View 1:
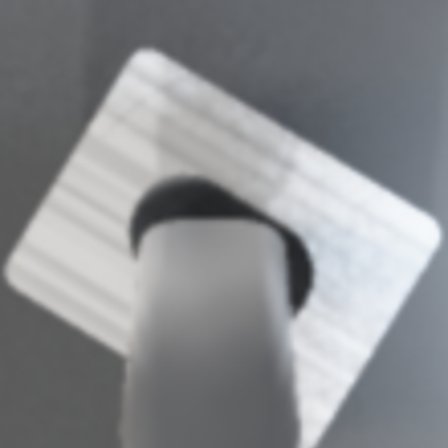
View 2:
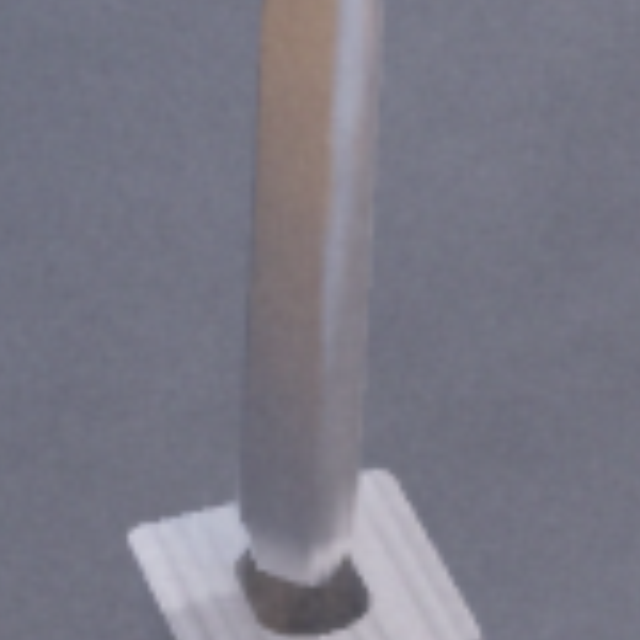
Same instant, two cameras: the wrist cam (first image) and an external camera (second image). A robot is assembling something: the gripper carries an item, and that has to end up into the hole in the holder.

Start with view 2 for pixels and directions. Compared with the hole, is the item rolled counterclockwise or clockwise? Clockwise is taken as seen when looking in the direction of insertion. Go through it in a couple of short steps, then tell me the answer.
Across its leading end, its midline runs from (263, 563) to (323, 584)
Matched to the hole, that would run from (282, 561) to (304, 586)
So it's rolled about 31° counterclockwise
Answer: counterclockwise
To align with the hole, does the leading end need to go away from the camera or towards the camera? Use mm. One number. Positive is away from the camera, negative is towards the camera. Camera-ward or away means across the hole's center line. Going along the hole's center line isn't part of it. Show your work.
Leading end at (293, 573), hole at (301, 584)
Gap along the axis ≈ 1.7 mm
Pushed straight in, it lands at (296, 594)
Its miss has a component of 9.0 px towards the camera
Scale that way ≈ 7.7 px/mm
Offset = 9.0 / 7.7 = 1.2 mm
Answer: 1.2
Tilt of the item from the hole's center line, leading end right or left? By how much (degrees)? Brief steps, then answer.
Leading end at (293, 573)
30 mm back along its center line: (314, 149)
If it were straight, that would be at (238, 193)
The difference has a component of 82.2 px right
At about 15.09 px/mm, that's 82.2 / 15.09 = 5.4 mm
Its rear end leans asin(5.4 / 30) = 10° that way, so its leading end points left
Answer: 10° left
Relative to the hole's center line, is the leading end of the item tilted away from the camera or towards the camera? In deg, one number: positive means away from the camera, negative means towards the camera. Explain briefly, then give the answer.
If it were straight, the item would be seen about 58° from end-on
It's seen about 73° from end-on
Its rear end leans 73 - 58 = 15° away from the camera, so its leading end points towards the camera
Answer: -15
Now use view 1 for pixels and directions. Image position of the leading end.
(212, 236)
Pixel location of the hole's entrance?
(221, 253)
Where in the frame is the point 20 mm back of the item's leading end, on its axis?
(211, 324)
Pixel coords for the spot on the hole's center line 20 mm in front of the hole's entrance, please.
(201, 246)
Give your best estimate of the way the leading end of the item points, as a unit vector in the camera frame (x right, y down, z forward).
[0.00, -0.31, 0.95]
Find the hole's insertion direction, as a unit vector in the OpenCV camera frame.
[0.07, -0.01, 1.00]
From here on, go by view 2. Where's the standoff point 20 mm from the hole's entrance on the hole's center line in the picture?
(266, 335)
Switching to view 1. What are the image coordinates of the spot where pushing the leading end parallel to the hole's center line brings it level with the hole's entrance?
(213, 237)
